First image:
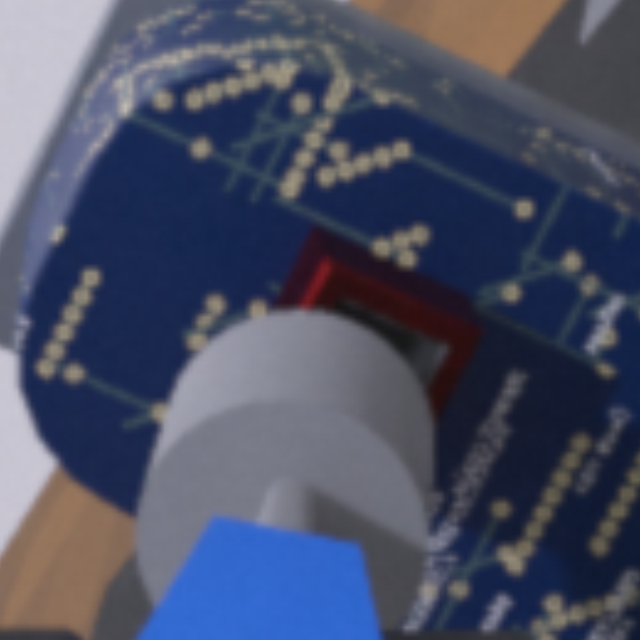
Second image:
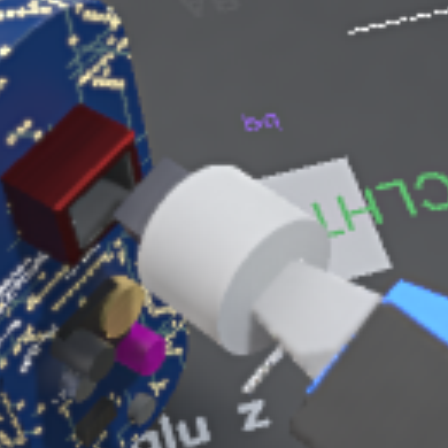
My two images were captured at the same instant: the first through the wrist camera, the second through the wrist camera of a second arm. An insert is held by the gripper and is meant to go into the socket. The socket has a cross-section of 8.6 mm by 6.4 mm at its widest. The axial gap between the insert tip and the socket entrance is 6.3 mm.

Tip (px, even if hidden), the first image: [308, 388]
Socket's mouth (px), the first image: [357, 391]
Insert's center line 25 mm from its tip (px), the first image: [268, 609]
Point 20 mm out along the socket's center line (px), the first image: [398, 520]
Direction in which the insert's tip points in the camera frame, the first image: [0.09, -0.28, 0.96]
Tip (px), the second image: [148, 199]
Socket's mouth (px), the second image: [104, 202]
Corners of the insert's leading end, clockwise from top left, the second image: [163, 155], [185, 184], [134, 242], [110, 214]
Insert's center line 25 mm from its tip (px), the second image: [327, 324]
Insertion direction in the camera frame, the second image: [-0.81, -0.50, 0.29]
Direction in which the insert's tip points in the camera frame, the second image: [-0.72, -0.55, 0.43]
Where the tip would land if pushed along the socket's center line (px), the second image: [102, 173]
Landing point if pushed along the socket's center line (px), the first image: [299, 353]
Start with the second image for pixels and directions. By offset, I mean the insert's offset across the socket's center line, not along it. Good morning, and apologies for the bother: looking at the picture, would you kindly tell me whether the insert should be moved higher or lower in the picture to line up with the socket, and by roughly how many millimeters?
Lower, by 2.4 mm
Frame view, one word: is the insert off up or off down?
up
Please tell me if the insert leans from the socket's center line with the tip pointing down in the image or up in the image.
Up
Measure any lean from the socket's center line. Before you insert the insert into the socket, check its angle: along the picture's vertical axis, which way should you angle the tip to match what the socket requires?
Down
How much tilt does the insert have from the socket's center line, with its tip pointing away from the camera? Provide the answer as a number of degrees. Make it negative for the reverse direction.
9
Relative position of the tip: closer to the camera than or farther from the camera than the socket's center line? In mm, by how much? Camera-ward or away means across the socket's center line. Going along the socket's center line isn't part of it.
Closer, 3.2 mm
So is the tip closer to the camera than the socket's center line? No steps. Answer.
Yes
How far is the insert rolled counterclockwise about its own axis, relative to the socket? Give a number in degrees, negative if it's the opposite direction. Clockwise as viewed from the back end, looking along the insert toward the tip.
16
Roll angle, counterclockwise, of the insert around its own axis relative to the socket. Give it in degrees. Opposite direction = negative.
16
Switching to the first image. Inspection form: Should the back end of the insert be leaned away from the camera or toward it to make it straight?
The back end should be leaned 2° toward the camera.
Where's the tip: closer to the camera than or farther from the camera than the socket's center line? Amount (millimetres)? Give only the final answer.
Closer, 3.1 mm
